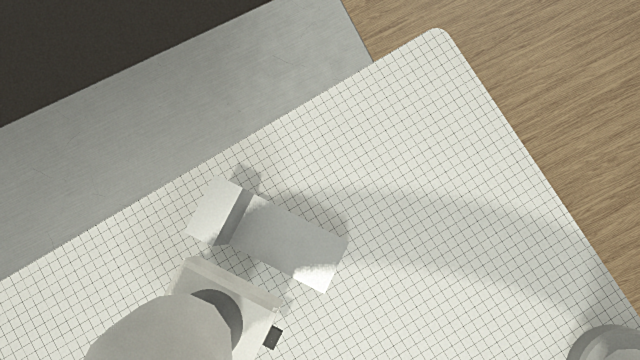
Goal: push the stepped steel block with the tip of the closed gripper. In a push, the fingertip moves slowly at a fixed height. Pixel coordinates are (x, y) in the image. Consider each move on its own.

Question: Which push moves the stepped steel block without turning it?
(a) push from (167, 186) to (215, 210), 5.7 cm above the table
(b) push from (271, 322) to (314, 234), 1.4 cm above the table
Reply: (a)
